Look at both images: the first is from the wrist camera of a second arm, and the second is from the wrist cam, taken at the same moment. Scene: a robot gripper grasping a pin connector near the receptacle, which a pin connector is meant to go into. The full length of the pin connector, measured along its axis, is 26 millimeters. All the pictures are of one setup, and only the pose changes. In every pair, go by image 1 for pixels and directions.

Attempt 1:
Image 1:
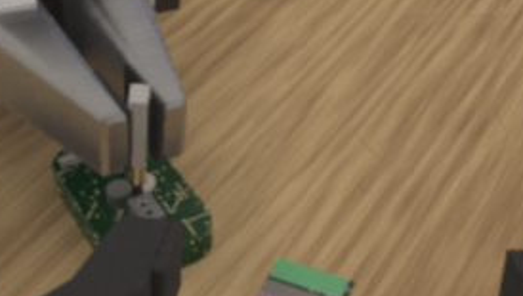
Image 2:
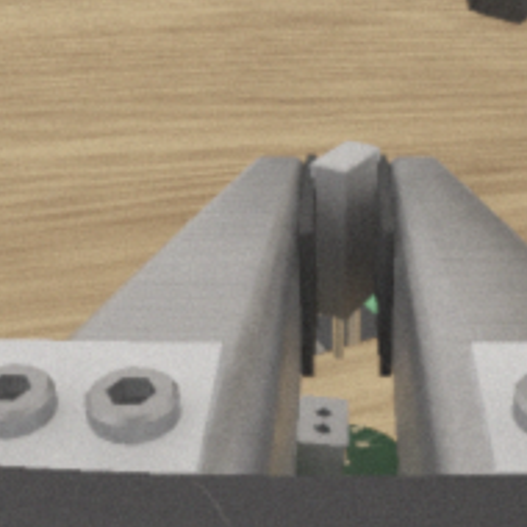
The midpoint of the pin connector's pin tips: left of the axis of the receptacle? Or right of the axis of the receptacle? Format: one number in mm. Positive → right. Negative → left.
-1.4
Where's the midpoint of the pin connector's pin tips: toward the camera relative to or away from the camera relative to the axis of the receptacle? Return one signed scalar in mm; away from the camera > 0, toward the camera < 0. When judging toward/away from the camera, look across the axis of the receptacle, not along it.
-0.9
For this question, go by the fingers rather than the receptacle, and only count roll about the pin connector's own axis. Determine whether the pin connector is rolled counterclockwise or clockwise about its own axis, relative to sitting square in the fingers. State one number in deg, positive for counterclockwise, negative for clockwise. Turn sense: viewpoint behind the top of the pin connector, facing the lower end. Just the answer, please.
-30

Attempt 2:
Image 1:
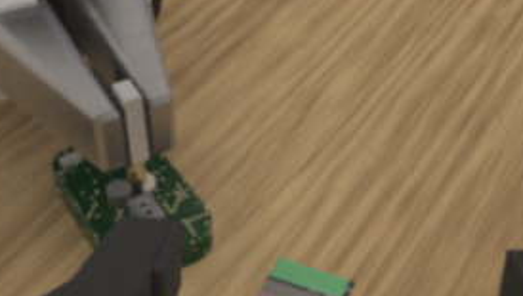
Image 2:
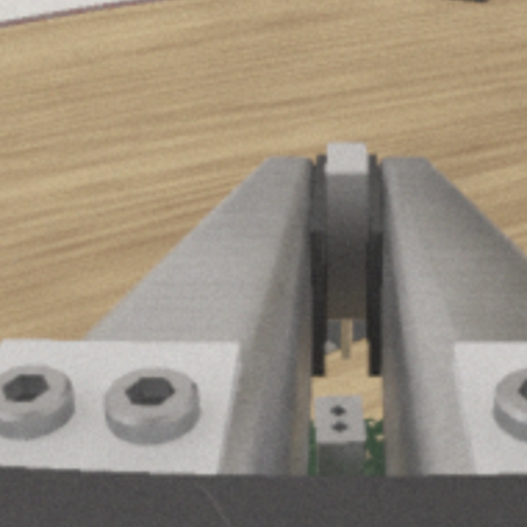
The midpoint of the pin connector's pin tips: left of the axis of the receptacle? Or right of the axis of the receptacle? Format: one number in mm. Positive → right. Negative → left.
-1.1
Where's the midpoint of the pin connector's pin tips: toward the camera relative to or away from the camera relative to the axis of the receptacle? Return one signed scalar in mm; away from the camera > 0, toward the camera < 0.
+0.4
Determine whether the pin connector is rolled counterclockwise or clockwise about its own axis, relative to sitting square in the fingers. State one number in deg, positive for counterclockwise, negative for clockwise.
0

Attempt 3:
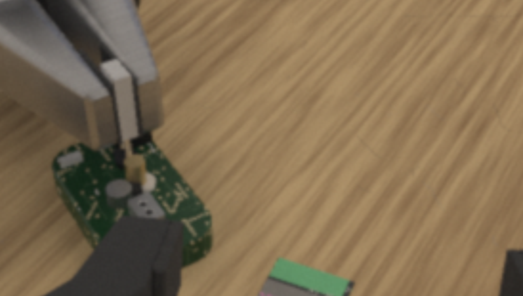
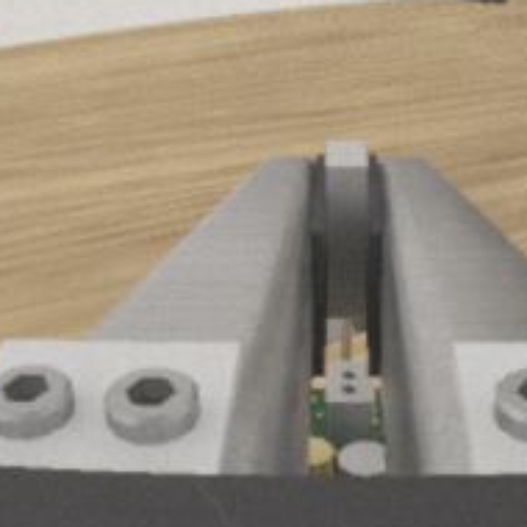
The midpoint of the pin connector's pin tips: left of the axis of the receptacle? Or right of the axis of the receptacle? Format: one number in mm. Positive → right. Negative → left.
-3.3
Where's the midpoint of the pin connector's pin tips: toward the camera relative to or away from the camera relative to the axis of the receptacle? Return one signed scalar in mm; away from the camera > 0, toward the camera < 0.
+9.9

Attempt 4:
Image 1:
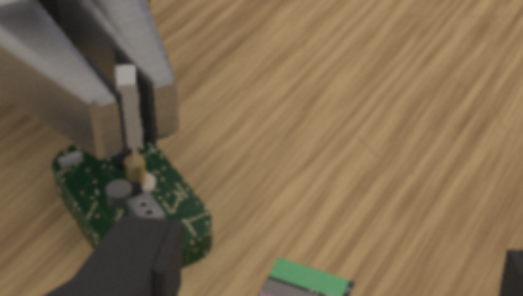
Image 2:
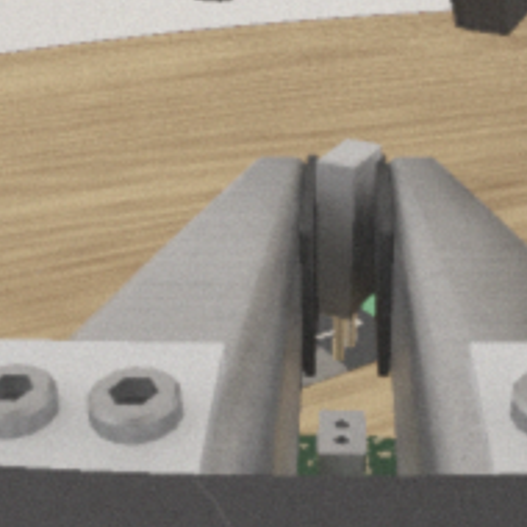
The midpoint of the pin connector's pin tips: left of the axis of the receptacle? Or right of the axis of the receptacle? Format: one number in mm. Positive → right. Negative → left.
-1.1
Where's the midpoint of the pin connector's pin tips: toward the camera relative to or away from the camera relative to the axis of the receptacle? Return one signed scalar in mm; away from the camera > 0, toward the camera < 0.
+3.0

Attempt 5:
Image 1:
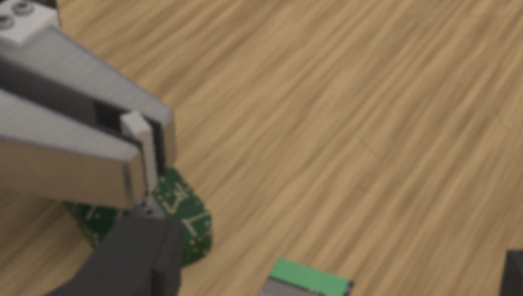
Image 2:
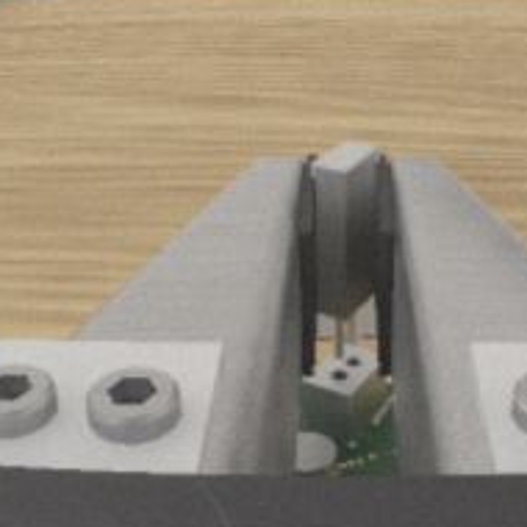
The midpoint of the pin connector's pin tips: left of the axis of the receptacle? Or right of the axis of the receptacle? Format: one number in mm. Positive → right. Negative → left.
0.0
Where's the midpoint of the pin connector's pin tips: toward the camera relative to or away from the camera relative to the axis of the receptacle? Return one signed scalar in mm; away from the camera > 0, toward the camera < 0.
+0.1
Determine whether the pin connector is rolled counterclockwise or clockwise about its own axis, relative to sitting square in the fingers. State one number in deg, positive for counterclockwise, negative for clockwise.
-29
